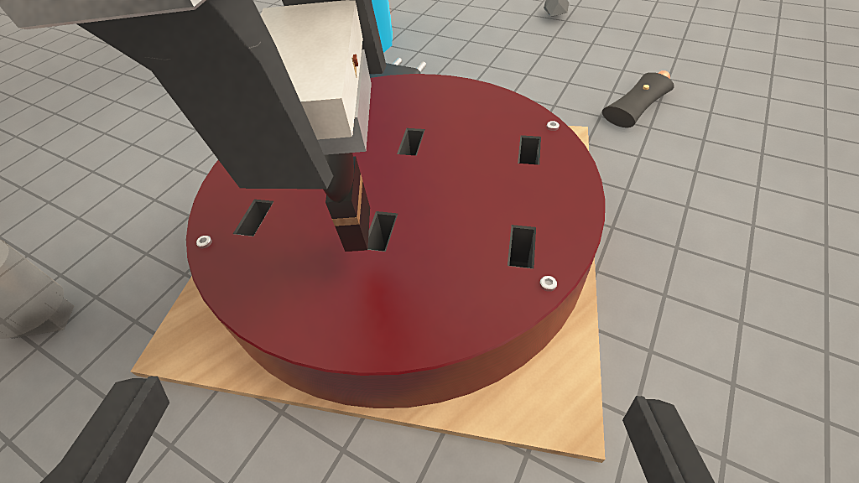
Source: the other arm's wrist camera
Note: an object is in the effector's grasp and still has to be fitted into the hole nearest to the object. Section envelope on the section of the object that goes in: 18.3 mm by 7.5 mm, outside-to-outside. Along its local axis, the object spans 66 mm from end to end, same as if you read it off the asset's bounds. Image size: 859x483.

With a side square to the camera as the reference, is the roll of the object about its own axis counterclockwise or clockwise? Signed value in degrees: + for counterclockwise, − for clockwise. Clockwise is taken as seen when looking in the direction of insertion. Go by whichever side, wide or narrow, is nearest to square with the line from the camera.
-18
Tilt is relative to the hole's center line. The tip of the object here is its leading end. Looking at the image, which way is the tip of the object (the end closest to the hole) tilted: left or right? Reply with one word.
right
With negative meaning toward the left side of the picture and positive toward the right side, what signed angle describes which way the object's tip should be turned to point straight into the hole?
-2°
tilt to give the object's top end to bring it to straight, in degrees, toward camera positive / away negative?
-3°
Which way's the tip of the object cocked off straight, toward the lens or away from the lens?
Away
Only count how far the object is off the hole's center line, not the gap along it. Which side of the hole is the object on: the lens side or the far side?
the lens side
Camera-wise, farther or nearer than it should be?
Nearer
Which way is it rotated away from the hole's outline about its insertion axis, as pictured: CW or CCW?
CCW
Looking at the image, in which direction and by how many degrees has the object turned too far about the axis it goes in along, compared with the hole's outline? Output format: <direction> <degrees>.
counterclockwise 13
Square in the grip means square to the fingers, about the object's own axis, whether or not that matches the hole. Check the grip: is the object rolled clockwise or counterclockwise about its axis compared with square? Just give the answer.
Counterclockwise
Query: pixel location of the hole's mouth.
(380, 230)
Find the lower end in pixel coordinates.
(358, 230)
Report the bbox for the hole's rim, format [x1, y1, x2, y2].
[364, 212, 395, 250]
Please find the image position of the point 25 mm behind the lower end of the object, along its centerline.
(341, 179)
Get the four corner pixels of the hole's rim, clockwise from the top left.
(377, 212), (395, 214), (384, 250), (364, 247)
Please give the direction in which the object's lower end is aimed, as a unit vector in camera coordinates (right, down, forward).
[0.08, 0.58, 0.81]
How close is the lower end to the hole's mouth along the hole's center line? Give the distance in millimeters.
18 mm
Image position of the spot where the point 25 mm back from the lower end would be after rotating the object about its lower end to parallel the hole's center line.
(342, 175)
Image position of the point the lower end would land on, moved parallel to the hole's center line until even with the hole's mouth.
(367, 262)
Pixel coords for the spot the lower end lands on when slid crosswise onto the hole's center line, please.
(373, 197)
